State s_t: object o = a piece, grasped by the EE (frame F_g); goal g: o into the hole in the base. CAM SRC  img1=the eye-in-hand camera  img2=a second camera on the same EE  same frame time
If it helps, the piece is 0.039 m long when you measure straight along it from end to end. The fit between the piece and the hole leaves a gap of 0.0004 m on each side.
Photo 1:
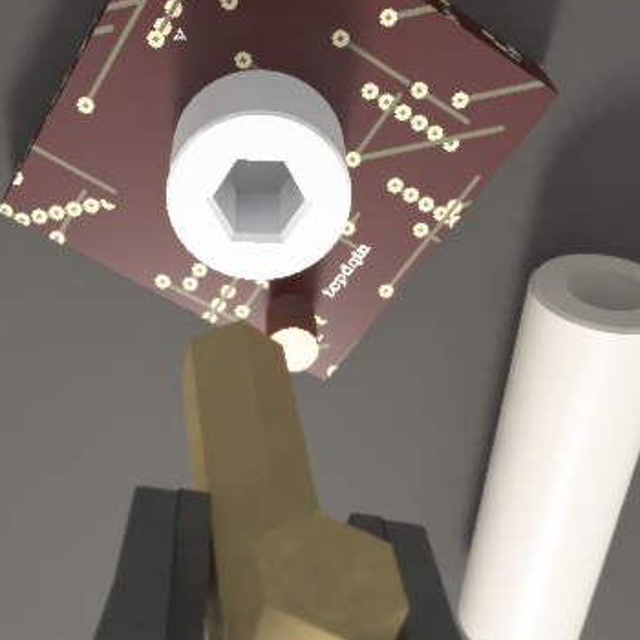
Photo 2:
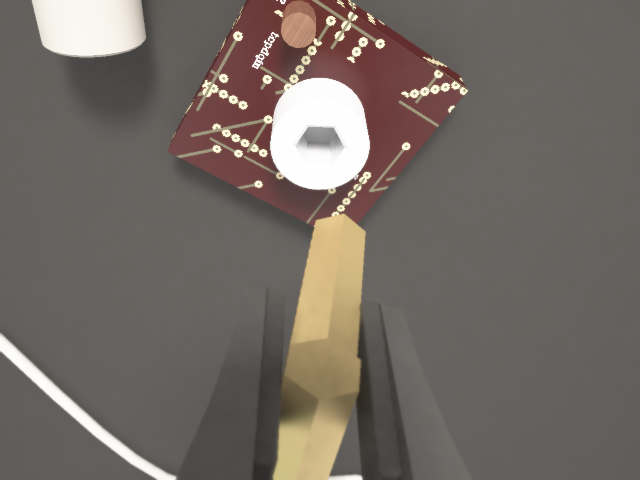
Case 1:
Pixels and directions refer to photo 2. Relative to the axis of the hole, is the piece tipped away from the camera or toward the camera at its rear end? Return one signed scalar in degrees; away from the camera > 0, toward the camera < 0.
-5
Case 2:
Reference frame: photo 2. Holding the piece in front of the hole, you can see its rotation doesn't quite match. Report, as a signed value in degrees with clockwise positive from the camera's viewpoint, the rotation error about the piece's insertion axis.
-21 degrees
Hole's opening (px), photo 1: (259, 200)
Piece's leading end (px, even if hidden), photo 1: (231, 358)
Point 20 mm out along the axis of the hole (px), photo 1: (259, 296)
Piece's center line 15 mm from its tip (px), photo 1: (251, 482)
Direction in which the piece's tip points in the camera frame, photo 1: [-0.13, -0.65, 0.75]
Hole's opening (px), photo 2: (320, 148)
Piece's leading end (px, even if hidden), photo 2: (337, 236)
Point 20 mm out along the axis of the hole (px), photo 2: (321, 202)
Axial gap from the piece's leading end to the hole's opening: 29.9 mm
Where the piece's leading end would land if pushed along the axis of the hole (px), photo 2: (332, 147)
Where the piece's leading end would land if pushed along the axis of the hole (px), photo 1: (236, 202)
